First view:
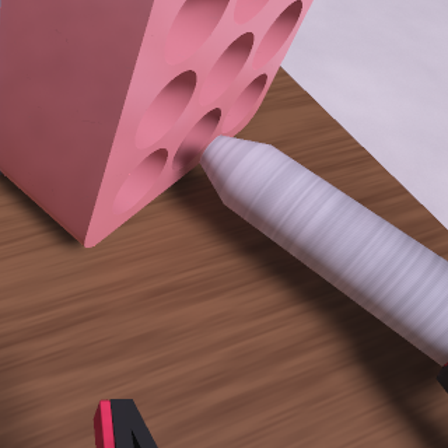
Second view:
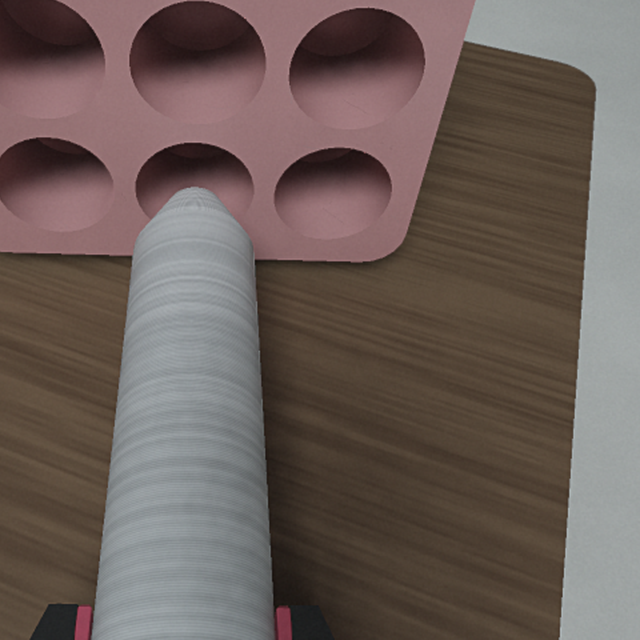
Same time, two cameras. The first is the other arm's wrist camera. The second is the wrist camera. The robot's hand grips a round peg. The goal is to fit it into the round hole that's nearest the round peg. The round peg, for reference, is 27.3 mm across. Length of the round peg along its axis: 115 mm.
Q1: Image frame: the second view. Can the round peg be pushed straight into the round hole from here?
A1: Yes. It's lined up and straight, so slide it straight in.
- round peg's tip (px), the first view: (210, 149)
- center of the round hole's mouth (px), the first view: (196, 139)
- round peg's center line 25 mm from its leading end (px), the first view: (268, 189)
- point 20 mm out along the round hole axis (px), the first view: (240, 170)
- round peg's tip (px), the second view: (195, 208)
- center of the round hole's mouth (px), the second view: (194, 191)
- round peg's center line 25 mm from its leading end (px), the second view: (193, 283)
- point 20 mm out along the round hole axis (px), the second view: (193, 247)
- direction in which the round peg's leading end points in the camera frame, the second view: [-0.01, -0.72, 0.70]
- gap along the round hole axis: 6.5 mm
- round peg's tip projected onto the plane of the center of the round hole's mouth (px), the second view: (195, 191)
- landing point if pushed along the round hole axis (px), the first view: (197, 139)

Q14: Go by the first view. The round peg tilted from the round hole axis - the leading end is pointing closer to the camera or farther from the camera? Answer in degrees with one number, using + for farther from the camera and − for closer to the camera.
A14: 0.0
